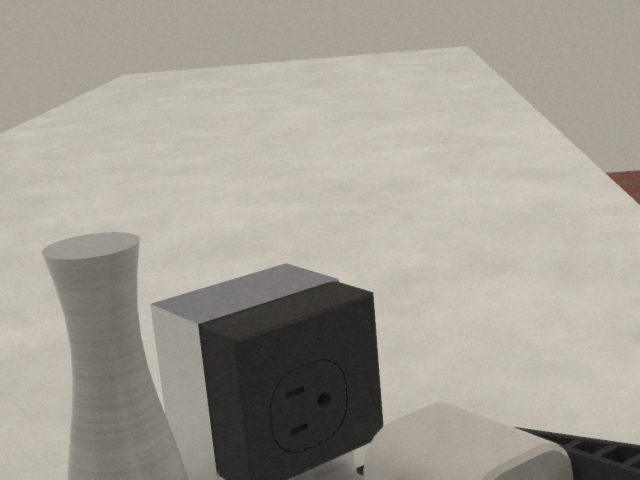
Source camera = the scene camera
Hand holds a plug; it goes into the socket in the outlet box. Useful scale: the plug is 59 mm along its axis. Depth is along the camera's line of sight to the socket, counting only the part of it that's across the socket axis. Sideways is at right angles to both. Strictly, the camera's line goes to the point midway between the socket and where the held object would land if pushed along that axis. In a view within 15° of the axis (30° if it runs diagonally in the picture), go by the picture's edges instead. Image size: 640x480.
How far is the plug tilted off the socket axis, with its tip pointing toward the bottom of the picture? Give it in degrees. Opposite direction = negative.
0
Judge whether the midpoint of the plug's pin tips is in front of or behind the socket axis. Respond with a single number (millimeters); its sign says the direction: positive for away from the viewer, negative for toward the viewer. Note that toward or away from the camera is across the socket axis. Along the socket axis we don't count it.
-1
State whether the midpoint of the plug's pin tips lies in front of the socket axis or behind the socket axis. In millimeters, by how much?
In front, 1 mm
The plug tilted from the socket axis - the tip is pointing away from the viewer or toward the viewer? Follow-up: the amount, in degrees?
Away, 2 deg
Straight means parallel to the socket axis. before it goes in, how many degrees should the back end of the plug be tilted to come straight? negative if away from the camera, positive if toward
-2°
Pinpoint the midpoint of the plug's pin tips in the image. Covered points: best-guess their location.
[375, 440]
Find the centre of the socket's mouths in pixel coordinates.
[309, 406]
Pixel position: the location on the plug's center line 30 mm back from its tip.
[446, 473]
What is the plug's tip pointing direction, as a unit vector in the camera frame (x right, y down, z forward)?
[-0.59, -0.14, 0.80]
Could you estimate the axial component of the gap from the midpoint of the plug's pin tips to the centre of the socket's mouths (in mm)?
34 mm
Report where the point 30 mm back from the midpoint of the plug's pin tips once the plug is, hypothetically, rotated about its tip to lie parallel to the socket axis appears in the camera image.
[448, 474]
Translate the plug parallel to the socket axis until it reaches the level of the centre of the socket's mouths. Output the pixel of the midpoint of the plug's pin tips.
[306, 407]
